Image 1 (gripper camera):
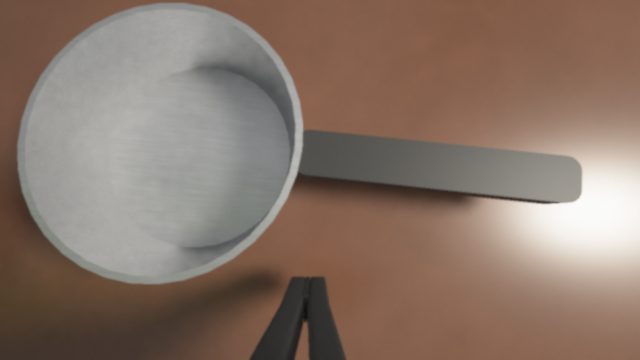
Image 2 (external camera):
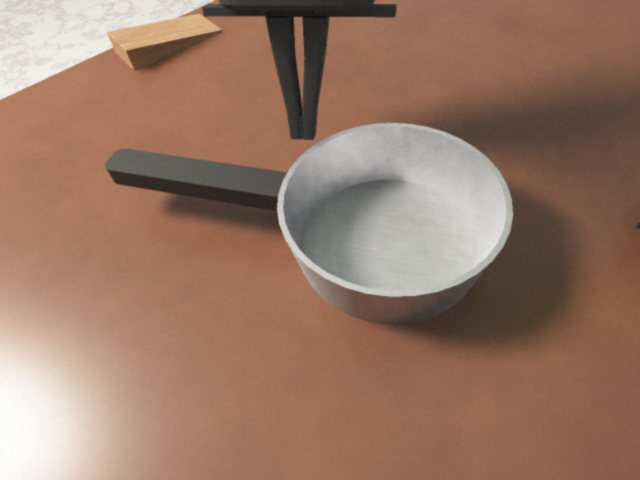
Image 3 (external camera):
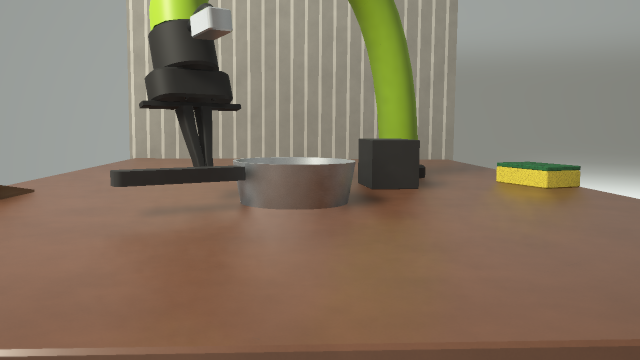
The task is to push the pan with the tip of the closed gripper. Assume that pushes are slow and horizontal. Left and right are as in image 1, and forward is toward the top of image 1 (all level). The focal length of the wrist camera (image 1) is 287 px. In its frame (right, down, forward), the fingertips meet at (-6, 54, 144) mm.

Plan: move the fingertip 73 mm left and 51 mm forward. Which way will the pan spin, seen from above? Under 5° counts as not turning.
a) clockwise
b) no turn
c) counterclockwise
a

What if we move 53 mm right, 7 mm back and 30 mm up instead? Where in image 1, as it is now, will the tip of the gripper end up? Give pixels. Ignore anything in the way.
(437, 326)

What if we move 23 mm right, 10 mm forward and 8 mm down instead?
(353, 265)
